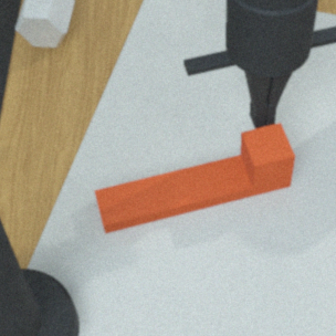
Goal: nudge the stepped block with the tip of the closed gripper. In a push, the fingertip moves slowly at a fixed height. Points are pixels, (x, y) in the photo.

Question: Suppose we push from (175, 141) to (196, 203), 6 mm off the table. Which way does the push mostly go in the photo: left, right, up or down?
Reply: down

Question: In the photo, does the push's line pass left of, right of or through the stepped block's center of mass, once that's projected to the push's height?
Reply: Left of it

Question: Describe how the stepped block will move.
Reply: It slides, and turns counterclockwise by about 35° (seen from above).
